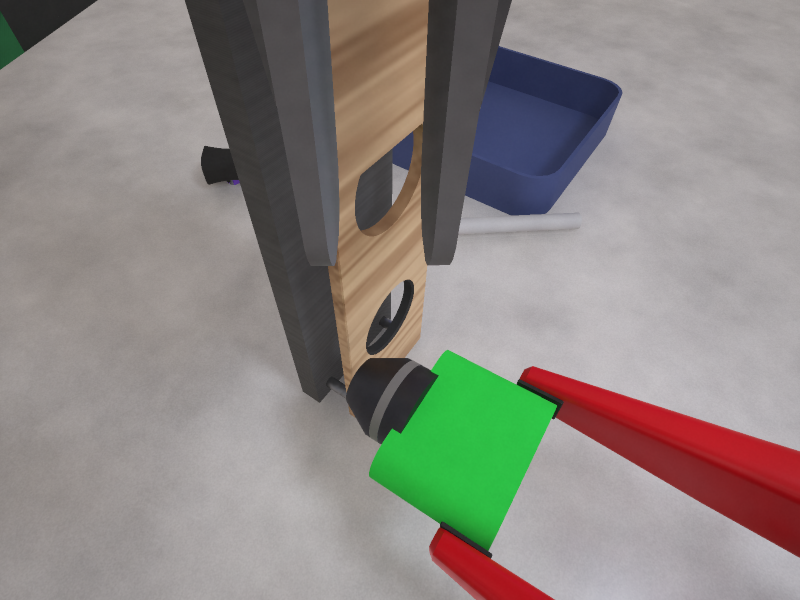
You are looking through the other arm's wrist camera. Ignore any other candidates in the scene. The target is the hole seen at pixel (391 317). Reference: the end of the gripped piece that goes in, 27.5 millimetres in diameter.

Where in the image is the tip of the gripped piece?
(361, 380)
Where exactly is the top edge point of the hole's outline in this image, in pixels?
(411, 283)
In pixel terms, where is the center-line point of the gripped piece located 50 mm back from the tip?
(501, 462)
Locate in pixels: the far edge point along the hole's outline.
(400, 326)
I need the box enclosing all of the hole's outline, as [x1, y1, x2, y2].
[367, 281, 413, 353]
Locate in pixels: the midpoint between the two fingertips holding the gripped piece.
(481, 452)
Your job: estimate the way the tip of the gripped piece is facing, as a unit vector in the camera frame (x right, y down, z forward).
[-0.84, -0.41, 0.35]
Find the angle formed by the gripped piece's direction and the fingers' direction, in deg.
0°
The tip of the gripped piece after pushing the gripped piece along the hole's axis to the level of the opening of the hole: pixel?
(335, 364)
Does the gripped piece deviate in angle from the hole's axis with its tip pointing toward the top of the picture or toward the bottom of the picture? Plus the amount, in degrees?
down, 2°
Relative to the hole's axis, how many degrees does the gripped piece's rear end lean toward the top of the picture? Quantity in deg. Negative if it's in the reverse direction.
2
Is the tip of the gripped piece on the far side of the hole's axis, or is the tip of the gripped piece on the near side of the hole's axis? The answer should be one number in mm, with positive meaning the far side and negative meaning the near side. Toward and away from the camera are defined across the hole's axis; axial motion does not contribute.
-25
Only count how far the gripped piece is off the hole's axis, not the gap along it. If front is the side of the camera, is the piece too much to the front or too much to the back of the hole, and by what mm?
Too much to the front, 25 mm.
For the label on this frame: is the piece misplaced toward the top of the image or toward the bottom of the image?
Bottom
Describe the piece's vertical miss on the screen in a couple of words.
Too far down
